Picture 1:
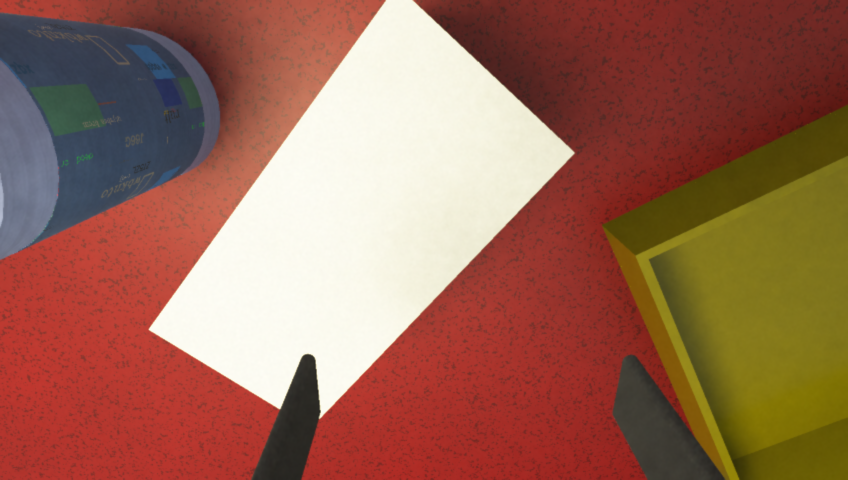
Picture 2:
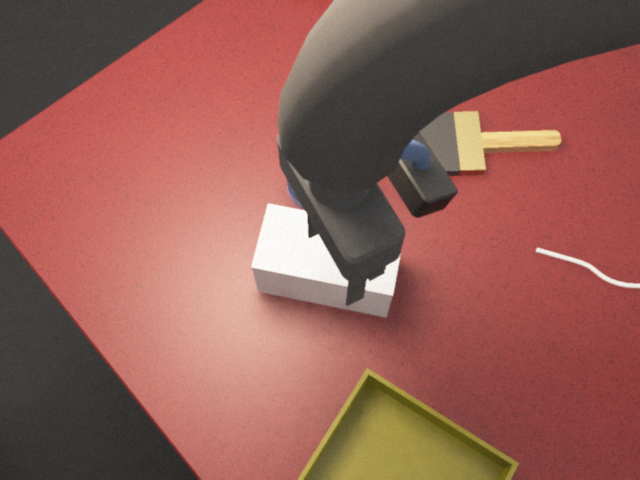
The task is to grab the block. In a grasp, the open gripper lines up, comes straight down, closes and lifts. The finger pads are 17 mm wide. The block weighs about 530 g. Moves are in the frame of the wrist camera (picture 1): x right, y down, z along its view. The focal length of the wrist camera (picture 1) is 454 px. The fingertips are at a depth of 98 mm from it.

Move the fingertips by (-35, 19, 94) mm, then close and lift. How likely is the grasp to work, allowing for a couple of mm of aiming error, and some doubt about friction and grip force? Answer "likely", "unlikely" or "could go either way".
unlikely

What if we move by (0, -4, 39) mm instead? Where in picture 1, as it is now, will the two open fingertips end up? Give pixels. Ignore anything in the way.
(349, 330) and (561, 331)

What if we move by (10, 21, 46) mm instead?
(384, 402) and (586, 403)

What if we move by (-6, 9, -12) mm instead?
(270, 449) and (609, 450)
